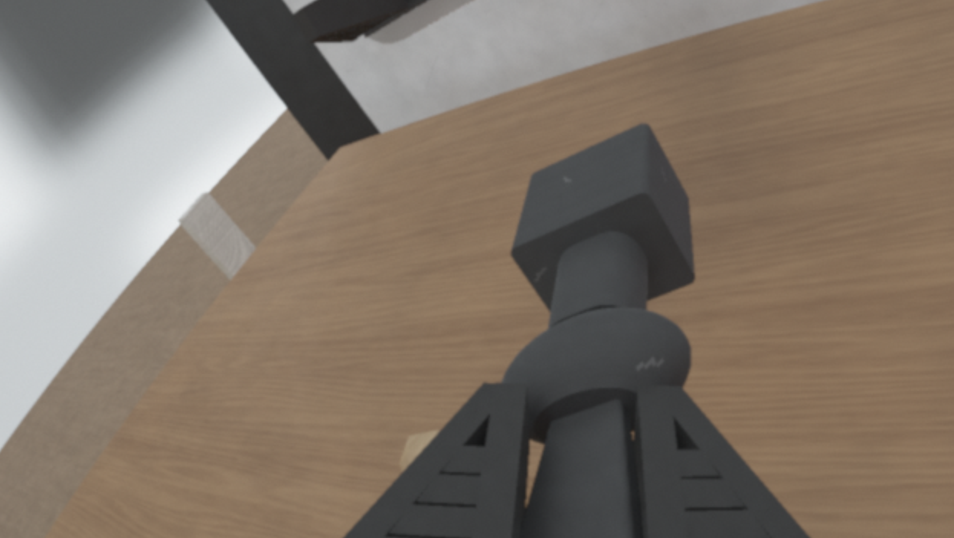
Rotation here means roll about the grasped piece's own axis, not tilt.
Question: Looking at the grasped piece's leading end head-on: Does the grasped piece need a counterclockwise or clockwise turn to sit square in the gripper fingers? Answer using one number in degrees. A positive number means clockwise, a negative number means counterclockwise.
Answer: -29
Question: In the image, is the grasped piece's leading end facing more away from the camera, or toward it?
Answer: Away
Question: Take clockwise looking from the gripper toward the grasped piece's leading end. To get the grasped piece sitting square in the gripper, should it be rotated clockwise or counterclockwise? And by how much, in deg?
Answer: Clockwise, 29 degrees
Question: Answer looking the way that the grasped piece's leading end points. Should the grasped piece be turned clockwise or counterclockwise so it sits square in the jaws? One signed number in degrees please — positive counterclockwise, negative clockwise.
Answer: -29
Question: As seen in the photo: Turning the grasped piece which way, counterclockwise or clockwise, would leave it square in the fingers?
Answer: Clockwise
